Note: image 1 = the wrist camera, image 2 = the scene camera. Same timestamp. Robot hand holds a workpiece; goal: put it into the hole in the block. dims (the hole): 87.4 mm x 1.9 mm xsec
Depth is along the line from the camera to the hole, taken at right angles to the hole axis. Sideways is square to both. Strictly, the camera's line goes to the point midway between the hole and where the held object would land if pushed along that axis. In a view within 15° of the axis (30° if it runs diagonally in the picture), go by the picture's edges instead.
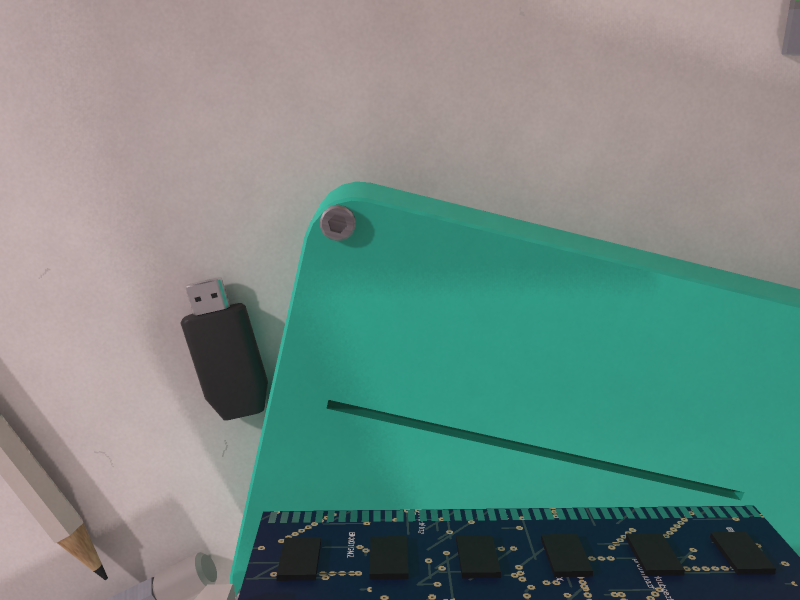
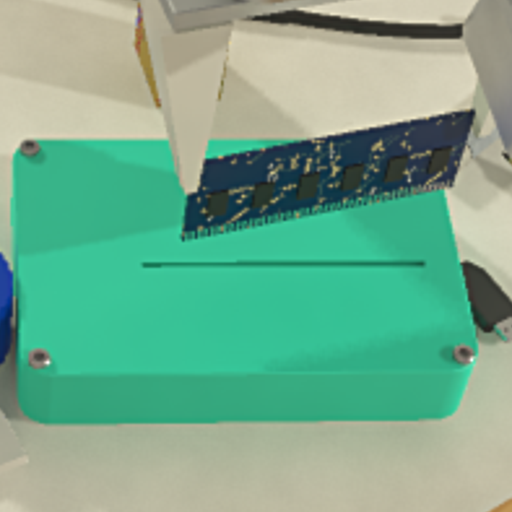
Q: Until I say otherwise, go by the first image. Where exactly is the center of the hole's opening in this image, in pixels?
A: [540, 451]
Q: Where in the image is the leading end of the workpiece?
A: [509, 511]
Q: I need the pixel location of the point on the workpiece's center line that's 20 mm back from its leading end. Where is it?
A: [530, 582]
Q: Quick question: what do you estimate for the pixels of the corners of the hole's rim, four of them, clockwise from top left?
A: [337, 401], [736, 490], [733, 498], [335, 410]
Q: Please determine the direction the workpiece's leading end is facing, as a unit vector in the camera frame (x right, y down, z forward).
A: [-0.02, -0.27, 0.96]
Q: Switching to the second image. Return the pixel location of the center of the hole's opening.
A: [284, 264]
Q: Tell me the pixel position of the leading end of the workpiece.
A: [319, 212]
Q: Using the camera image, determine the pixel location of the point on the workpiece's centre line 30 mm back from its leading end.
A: [335, 143]
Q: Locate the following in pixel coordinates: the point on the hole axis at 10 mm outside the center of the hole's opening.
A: [289, 242]
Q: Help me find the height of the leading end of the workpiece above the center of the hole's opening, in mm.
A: 19 mm
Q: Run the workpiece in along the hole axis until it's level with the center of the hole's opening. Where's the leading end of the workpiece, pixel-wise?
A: [309, 253]
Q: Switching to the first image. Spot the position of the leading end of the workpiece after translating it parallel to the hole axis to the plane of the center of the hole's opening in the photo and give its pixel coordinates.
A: [494, 461]
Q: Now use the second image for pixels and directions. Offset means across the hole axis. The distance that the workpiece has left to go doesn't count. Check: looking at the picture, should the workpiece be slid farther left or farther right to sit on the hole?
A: Farther left
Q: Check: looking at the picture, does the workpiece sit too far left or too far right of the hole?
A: Too far right
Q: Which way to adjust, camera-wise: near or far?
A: Near.
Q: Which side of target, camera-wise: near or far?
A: Far.
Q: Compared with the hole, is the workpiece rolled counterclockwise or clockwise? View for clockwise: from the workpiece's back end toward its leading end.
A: counterclockwise
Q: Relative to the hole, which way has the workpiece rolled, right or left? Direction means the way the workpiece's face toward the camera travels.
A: right
